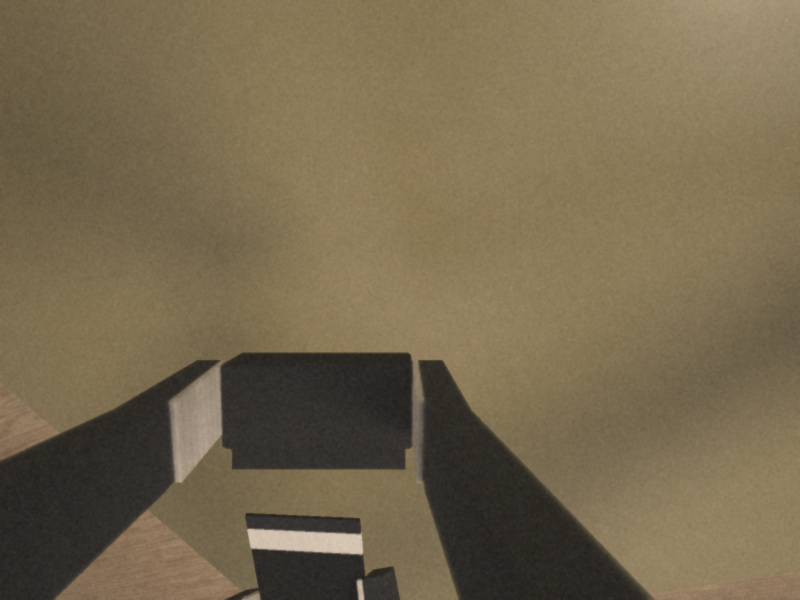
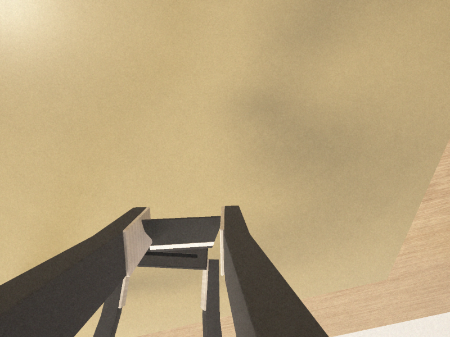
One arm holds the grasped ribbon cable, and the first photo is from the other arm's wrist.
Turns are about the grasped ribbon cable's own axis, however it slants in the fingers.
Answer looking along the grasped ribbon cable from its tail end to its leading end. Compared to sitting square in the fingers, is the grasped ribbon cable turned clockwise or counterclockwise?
counterclockwise

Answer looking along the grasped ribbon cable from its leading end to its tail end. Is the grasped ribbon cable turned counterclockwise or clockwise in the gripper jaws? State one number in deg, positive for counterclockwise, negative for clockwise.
-5.6
